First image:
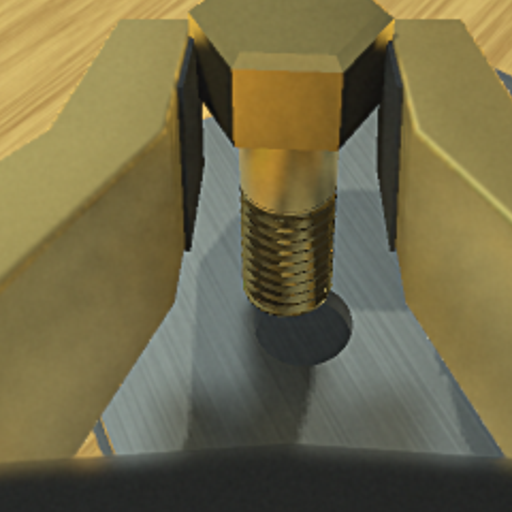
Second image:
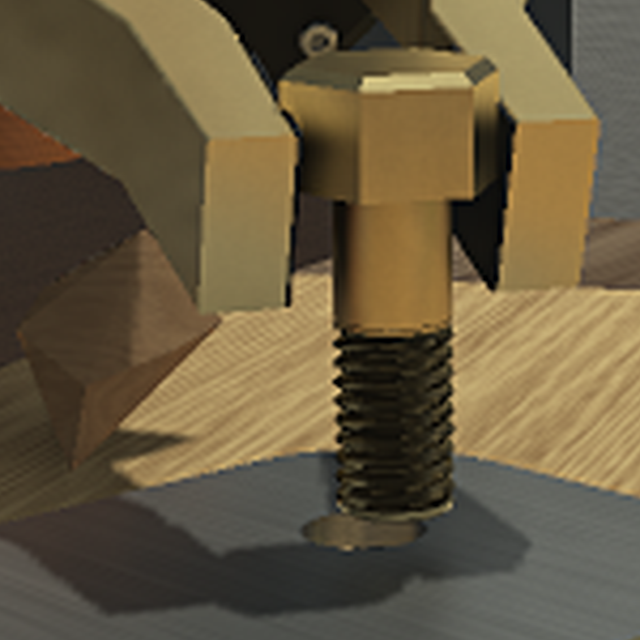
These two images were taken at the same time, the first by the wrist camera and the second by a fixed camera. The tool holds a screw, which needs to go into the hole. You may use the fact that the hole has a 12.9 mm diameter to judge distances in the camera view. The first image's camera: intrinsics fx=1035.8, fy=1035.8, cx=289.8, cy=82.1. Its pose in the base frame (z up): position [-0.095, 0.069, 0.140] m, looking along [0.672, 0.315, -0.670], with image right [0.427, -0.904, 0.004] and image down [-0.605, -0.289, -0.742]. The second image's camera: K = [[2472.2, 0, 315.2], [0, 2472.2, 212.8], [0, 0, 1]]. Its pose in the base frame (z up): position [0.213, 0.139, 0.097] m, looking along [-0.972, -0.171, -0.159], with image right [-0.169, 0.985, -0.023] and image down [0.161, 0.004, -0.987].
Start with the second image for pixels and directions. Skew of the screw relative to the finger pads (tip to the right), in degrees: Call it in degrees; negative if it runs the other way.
+1

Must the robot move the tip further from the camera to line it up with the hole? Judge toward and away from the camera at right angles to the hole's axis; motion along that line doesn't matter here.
yes

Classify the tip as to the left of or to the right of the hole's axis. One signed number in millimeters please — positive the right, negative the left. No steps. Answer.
+3

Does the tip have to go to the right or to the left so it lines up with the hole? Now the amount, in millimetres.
left, 3 mm

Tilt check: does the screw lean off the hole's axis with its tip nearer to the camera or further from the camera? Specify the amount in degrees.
further, 3°

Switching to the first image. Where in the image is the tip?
[287, 283]

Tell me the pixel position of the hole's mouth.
[303, 323]

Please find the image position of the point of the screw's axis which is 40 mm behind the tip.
[290, 37]

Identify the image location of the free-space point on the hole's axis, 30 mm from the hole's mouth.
[306, 164]

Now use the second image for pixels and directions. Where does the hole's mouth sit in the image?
[364, 529]

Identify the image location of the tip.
[395, 504]

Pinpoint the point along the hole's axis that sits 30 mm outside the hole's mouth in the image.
[357, 233]

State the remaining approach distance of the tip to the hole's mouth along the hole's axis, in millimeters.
3 mm

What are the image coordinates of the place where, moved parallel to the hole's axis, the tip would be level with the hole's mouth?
[396, 537]

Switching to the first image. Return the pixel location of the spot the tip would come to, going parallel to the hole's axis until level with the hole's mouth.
[286, 298]

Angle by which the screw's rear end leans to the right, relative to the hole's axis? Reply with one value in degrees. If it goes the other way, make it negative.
0
